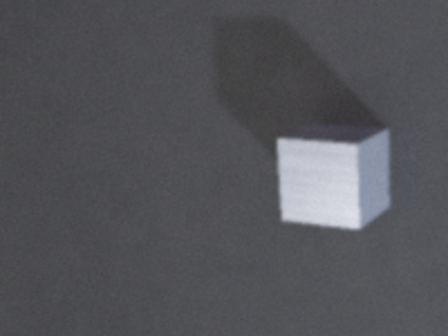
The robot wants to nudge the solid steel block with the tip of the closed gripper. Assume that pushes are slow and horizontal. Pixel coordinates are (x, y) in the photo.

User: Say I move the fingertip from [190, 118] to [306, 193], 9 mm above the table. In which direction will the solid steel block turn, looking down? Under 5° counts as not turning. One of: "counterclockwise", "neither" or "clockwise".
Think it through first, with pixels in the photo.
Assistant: In the photo, it goes mostly right.
The center of mass is at [334, 173].
The push's line passes below the center of mass.
Pushing right, below the center of mass, turns it counterclockwise.
Answer: counterclockwise
